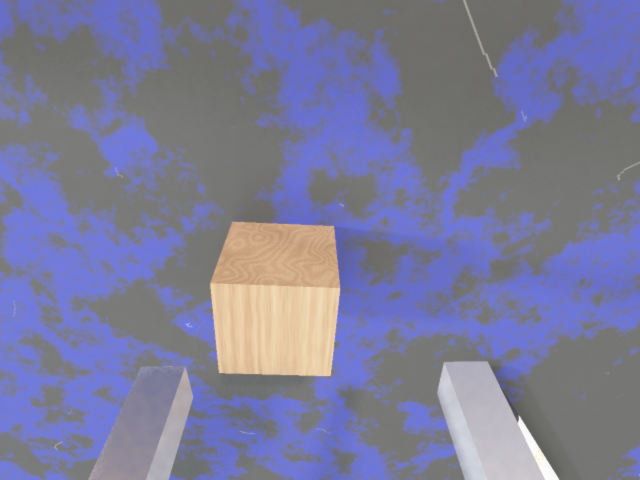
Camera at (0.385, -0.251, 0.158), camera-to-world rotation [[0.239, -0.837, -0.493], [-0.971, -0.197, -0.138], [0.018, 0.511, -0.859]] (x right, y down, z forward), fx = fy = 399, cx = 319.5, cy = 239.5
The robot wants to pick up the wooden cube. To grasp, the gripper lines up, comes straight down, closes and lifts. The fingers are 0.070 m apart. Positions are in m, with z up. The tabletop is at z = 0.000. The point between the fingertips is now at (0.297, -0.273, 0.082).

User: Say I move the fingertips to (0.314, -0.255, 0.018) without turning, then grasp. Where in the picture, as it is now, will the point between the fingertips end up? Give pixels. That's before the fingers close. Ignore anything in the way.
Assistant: (280, 211)

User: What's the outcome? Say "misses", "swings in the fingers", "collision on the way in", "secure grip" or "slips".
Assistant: misses

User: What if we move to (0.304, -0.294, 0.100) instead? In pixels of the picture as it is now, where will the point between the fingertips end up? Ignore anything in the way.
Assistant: (410, 435)

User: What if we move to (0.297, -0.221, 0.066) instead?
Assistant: (146, 310)

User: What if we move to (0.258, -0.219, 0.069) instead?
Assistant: (132, 401)

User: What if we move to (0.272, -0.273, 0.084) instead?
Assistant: (296, 438)
